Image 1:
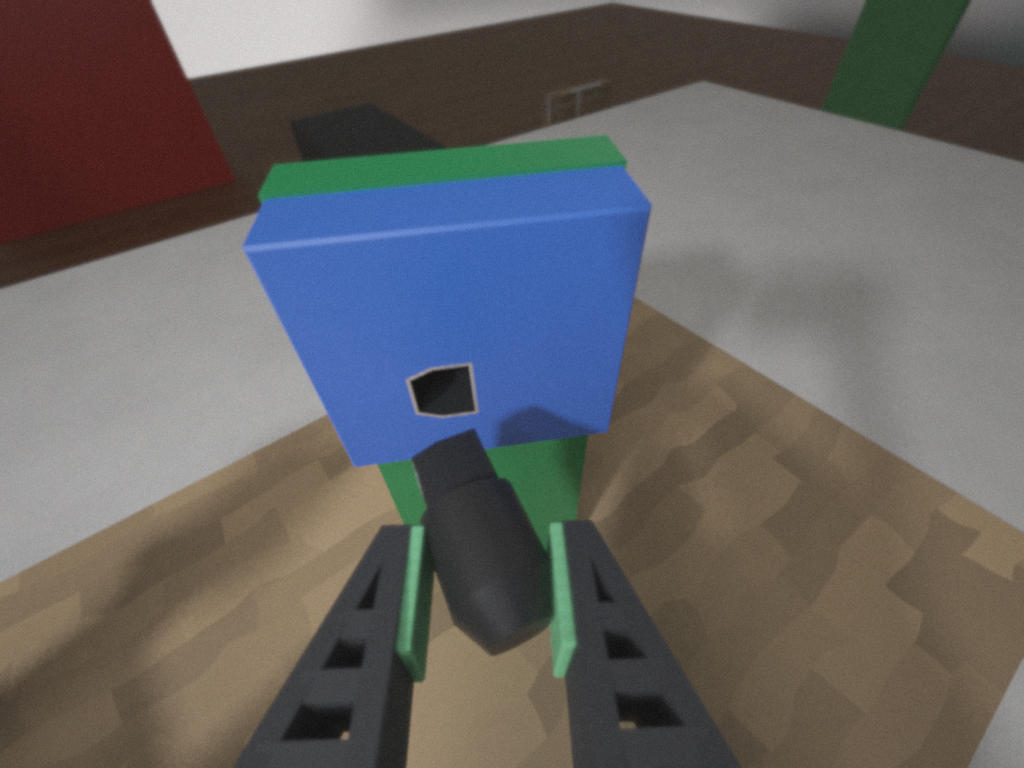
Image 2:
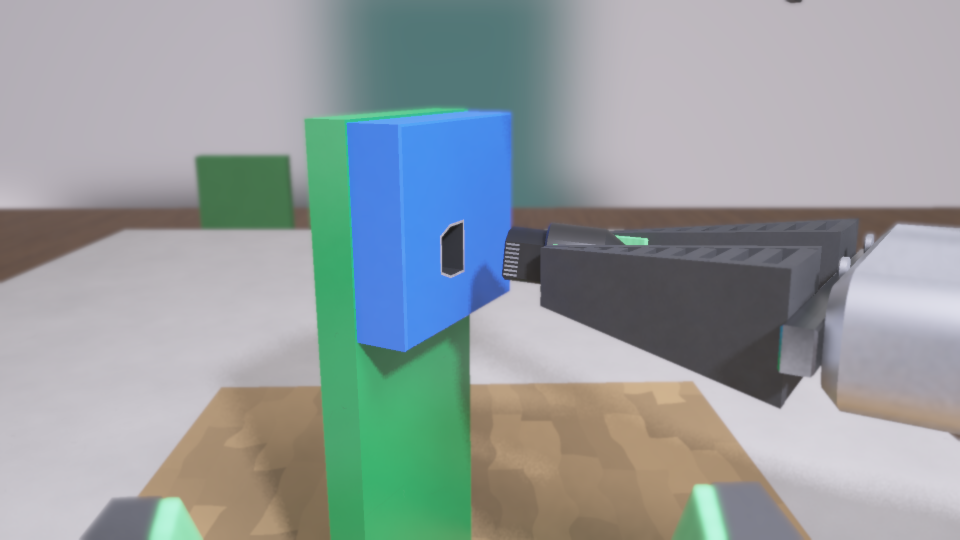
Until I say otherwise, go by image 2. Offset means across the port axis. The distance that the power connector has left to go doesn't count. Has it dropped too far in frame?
No
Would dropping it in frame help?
Yes
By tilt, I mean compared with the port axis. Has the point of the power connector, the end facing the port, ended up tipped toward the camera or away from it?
Toward the camera
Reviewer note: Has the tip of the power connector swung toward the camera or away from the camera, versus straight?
The tip has swung 17° toward the camera.
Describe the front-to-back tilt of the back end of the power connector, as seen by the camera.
Leaning away from the camera
